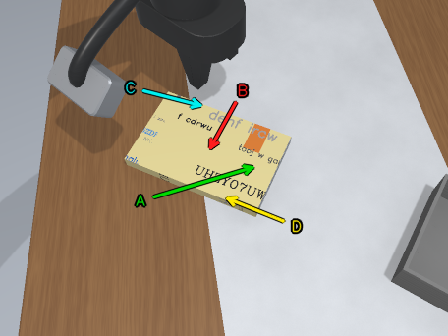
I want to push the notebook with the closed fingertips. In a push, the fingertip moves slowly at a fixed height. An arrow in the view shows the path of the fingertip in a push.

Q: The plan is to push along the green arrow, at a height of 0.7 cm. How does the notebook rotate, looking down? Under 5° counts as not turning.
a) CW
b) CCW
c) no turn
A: b

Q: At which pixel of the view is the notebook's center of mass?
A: (209, 150)

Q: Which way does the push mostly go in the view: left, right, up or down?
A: right

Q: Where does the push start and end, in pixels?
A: From (154, 196) to (252, 167)
